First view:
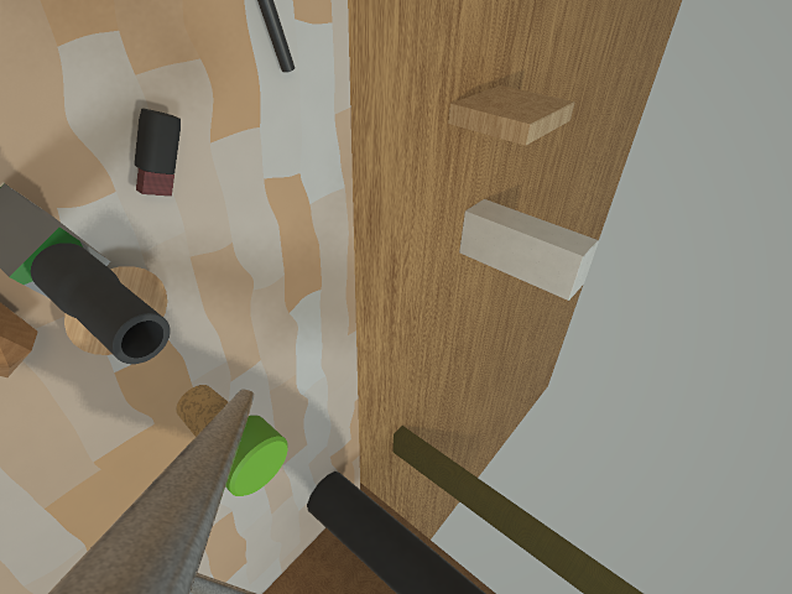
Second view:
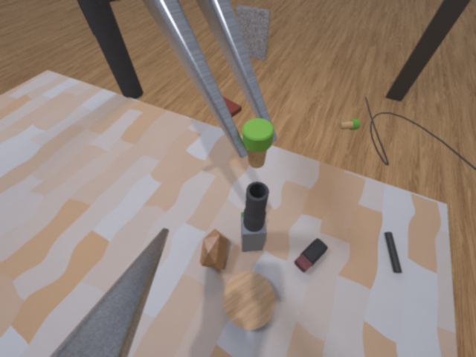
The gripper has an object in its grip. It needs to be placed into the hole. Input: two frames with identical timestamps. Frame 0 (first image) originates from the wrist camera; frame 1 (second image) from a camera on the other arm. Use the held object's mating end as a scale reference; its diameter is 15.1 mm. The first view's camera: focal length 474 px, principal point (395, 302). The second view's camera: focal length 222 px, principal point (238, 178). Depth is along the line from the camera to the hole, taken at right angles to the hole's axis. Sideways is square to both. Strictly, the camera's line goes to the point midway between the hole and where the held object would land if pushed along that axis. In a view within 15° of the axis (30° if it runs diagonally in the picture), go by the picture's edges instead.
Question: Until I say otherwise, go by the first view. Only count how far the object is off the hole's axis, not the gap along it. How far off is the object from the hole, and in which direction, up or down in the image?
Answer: 3.8 mm down

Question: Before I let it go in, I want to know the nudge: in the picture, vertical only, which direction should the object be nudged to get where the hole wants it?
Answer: Up

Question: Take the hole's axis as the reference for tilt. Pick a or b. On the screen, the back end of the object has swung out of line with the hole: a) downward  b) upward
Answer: a

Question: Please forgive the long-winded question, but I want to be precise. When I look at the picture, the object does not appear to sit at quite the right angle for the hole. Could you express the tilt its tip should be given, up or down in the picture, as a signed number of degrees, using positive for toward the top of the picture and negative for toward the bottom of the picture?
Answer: -2°

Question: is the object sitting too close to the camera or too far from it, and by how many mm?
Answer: too close to the camera, 0.9 mm

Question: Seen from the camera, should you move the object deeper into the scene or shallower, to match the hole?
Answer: Deeper

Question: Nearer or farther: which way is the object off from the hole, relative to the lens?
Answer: Nearer

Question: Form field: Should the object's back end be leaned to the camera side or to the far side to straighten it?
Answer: The back end should be leaned 2° to the camera side.

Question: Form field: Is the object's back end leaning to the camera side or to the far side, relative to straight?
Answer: The back end leans 2° to the far side.

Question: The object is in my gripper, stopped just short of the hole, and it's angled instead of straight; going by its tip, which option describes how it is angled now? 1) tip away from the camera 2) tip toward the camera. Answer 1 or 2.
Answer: 2
